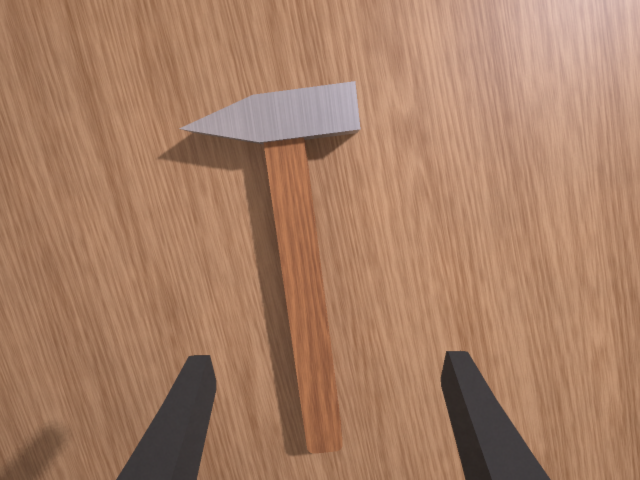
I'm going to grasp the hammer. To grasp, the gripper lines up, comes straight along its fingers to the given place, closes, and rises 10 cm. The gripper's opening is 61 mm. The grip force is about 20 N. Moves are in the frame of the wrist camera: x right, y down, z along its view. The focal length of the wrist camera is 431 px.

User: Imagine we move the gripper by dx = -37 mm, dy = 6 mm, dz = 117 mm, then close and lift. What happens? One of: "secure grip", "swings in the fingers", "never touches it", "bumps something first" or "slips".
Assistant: bumps something first
